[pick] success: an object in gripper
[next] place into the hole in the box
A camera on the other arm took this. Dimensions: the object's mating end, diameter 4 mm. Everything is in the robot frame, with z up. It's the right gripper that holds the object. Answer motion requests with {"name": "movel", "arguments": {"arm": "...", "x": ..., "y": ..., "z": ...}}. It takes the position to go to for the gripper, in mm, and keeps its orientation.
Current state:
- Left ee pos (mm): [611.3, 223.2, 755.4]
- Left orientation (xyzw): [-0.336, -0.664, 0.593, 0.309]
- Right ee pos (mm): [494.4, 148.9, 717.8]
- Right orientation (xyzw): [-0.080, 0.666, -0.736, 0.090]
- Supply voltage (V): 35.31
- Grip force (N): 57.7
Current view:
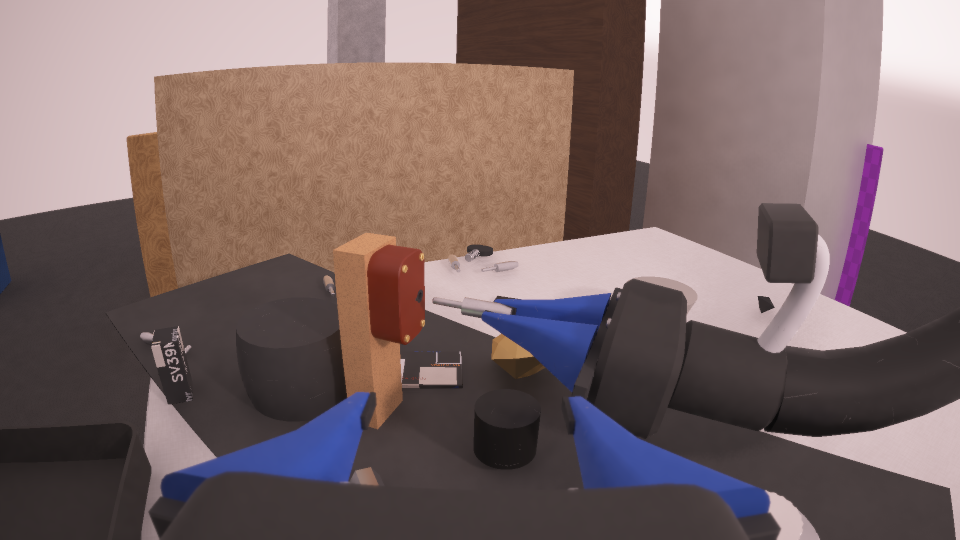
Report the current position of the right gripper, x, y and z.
[494.4, 148.9, 717.8]
